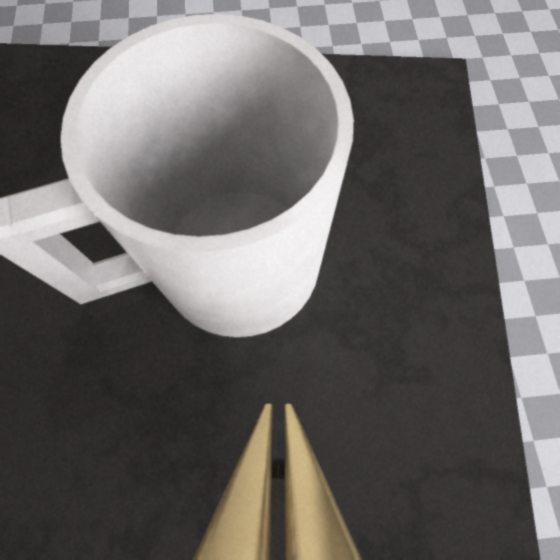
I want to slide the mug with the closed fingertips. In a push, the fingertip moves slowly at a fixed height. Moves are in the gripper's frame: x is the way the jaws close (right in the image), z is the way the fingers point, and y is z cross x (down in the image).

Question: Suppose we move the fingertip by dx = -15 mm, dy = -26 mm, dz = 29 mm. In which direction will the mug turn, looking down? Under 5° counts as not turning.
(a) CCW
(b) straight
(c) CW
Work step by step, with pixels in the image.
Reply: The push goes from (278, 412) to (240, 305).
In the image, it goes mostly up.
The center of mass is at (213, 222). Projected to the push's height, it's at (222, 251).
The push's line passes through the center of mass.
Pushing up, through the center of mass, slides it with almost no turn.
Answer: b

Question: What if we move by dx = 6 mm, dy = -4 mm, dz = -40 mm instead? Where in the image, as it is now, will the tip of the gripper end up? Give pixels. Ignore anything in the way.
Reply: (302, 515)

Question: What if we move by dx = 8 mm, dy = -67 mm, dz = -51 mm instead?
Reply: (324, 354)
